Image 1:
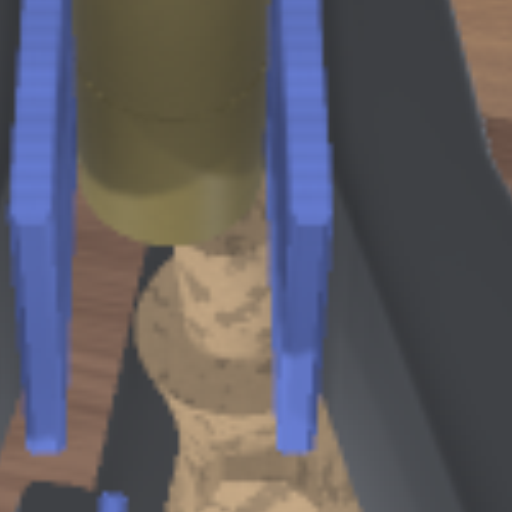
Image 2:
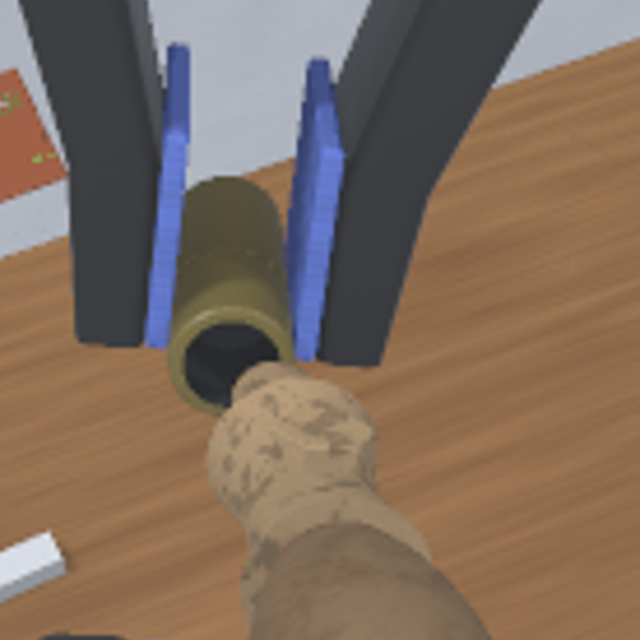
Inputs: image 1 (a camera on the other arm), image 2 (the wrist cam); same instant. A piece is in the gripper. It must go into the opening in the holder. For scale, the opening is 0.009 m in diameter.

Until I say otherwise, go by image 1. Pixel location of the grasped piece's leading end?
[228, 208]

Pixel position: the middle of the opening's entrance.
[170, 170]

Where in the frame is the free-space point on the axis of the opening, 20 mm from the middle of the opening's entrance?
[170, 351]

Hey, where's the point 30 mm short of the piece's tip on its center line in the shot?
[265, 485]

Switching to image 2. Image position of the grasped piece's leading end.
[273, 398]

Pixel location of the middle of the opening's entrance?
[231, 365]

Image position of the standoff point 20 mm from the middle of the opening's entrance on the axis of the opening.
[236, 481]

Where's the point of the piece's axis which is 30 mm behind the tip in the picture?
[332, 569]

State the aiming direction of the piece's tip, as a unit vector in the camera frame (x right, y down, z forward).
[-0.18, -0.41, 0.89]

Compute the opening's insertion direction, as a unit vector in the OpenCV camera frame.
[-0.07, -0.47, 0.88]

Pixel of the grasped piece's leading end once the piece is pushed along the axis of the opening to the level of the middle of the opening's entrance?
[271, 373]

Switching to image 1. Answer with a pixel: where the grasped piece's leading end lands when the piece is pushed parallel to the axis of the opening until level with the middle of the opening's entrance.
[229, 163]

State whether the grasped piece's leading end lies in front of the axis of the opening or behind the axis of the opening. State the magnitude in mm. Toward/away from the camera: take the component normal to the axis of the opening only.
Behind, 0.6 mm

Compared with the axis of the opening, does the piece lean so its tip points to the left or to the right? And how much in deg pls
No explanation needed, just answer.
Left, 6.0 deg

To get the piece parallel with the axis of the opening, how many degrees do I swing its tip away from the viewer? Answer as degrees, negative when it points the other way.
-4.1

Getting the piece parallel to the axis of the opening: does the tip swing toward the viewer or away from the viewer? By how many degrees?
Toward, 4.1 deg

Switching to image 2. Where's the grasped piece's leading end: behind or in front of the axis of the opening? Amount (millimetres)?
Behind, 1.1 mm

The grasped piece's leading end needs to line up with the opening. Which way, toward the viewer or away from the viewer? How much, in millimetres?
Toward, 1.1 mm
